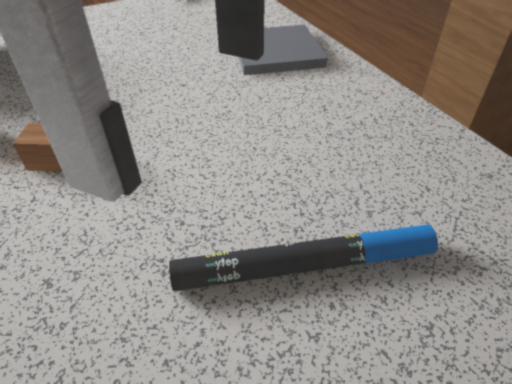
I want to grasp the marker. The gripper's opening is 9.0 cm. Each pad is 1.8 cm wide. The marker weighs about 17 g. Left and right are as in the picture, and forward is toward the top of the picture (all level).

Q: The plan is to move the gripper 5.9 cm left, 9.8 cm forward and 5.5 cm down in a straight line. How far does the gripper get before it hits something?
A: All the way
